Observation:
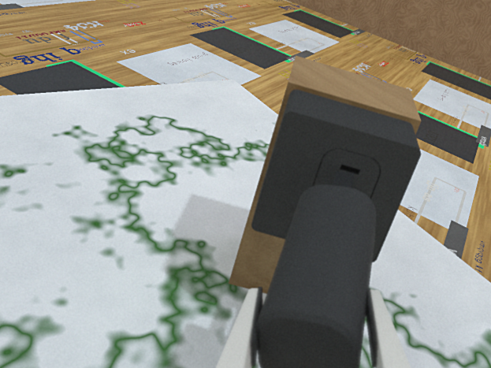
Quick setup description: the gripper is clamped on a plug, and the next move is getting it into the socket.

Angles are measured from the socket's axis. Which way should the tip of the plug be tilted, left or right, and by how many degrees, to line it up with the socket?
Left, 9 degrees

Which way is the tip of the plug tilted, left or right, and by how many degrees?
Right, 9 degrees

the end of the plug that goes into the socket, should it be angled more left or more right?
left

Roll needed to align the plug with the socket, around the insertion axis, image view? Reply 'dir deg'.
cw 16

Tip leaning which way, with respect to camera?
Toward the camera.

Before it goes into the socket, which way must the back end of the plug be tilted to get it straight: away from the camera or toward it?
The back end must be tilted 6° toward the camera.

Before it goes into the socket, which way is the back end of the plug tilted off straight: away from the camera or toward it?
The back end is tilted 6° away from the camera.
